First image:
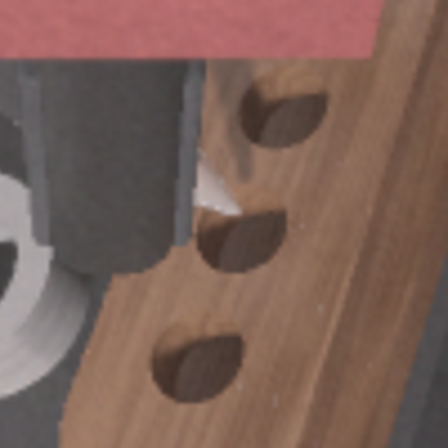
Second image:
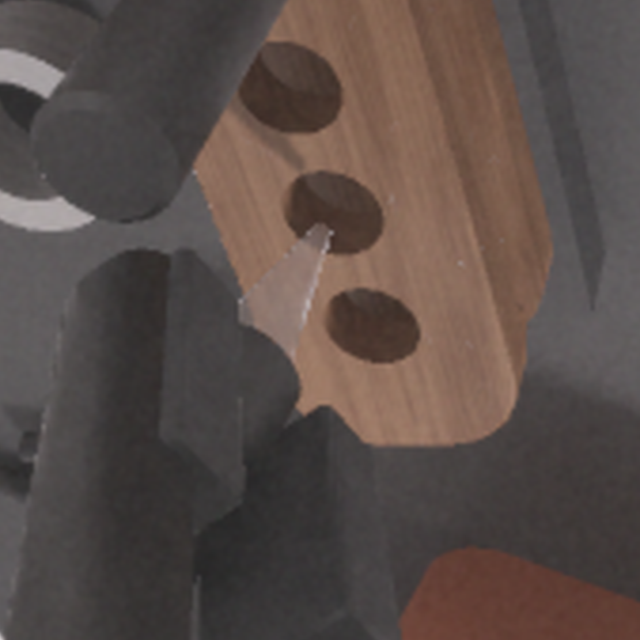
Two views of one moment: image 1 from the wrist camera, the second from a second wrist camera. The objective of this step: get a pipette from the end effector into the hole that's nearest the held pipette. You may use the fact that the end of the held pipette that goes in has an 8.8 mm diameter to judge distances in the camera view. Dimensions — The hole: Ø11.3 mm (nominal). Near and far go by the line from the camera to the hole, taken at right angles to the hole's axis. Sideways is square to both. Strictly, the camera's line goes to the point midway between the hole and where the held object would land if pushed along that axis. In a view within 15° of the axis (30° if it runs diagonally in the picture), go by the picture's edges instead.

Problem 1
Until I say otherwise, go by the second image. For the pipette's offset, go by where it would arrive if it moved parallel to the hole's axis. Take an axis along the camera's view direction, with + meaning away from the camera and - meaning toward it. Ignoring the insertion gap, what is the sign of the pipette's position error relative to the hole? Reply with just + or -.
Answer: -
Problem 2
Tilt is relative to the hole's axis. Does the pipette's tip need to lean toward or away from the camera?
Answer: It needs to lean away from the camera.
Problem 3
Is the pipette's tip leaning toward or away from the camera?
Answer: It's leaning toward the camera.
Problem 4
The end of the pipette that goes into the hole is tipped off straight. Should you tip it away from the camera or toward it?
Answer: away
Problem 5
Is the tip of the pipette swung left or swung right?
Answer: It's swung right.
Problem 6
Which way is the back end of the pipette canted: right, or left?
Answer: It's canted left.
